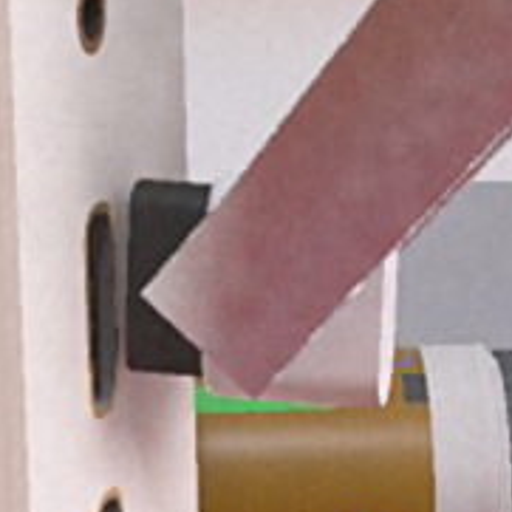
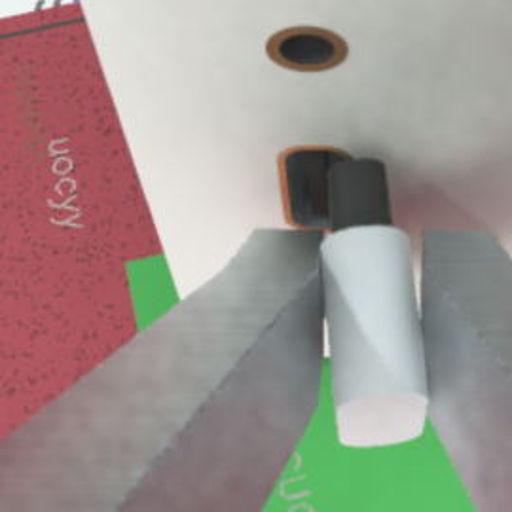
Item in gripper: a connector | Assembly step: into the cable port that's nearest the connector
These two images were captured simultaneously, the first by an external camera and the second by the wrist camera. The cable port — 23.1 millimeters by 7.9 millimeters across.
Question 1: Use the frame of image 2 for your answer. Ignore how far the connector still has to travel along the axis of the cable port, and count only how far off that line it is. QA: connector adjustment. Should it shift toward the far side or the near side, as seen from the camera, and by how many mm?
Far side, 3.1 mm
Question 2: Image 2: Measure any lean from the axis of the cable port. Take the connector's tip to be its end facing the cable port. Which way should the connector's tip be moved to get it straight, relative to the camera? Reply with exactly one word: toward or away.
away
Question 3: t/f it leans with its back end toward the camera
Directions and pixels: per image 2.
false
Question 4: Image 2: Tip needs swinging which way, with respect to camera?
Away from the camera.
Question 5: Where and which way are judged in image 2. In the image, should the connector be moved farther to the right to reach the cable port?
No
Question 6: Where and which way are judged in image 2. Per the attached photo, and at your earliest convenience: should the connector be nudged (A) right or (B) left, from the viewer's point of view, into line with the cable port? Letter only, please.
B
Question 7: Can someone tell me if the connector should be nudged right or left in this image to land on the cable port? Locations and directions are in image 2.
It should be nudged left.
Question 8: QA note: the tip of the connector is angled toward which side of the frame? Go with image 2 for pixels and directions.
Left
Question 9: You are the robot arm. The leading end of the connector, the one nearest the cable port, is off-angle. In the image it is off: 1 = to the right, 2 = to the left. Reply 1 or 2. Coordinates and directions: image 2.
2
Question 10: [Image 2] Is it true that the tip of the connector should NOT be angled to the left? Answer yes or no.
yes
